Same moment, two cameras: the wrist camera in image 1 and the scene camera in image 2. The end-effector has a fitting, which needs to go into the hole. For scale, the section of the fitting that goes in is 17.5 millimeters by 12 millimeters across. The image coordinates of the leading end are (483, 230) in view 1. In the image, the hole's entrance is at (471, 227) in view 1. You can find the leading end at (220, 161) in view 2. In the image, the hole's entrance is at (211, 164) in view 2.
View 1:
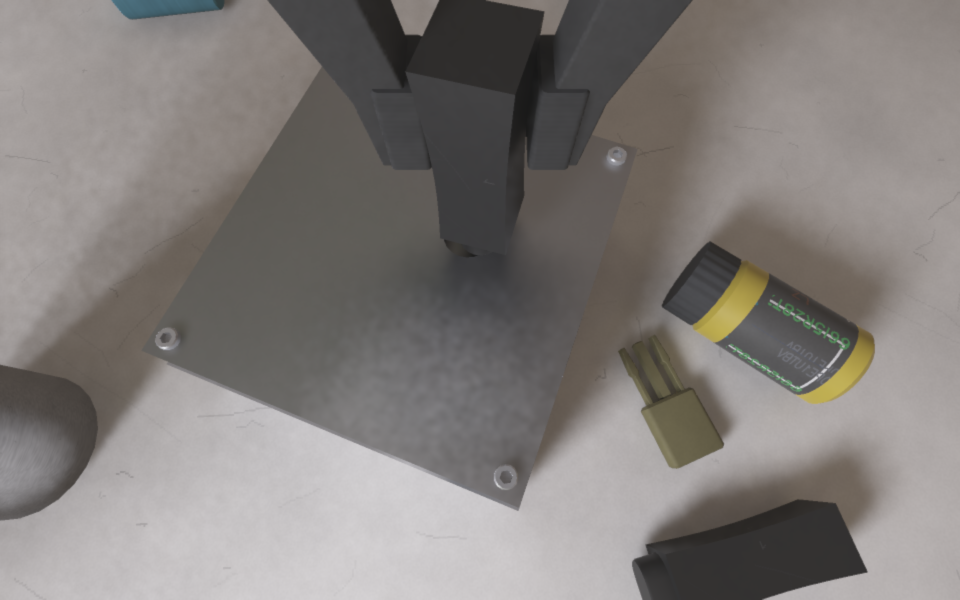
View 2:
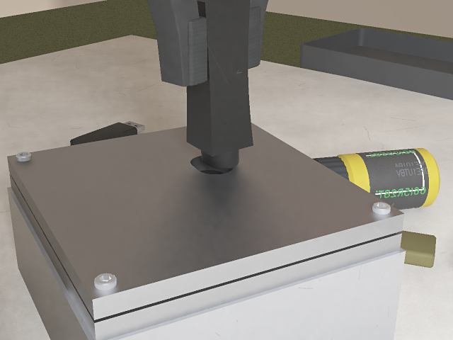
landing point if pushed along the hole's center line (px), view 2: (220, 162)
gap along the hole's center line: 0.5 mm
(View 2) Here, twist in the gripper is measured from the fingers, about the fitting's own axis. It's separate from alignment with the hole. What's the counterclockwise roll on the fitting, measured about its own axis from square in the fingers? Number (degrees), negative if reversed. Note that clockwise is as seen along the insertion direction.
-17
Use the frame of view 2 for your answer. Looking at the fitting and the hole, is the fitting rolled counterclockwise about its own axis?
yes
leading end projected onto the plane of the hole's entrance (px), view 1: (483, 231)
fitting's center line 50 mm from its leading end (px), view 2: (215, 35)
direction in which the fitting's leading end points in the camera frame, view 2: [0.03, 0.92, 0.39]
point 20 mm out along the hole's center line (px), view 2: (211, 116)
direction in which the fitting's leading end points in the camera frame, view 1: [0.02, 0.37, 0.93]
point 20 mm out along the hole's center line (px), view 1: (469, 190)
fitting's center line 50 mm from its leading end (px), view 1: (479, 102)
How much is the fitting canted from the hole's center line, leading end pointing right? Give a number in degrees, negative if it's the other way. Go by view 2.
+2
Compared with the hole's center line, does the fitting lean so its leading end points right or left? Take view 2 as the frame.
right
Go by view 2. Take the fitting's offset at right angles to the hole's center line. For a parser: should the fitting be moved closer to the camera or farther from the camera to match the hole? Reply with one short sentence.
It should be moved closer to the camera.
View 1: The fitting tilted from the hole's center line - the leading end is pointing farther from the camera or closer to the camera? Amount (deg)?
closer, 2°
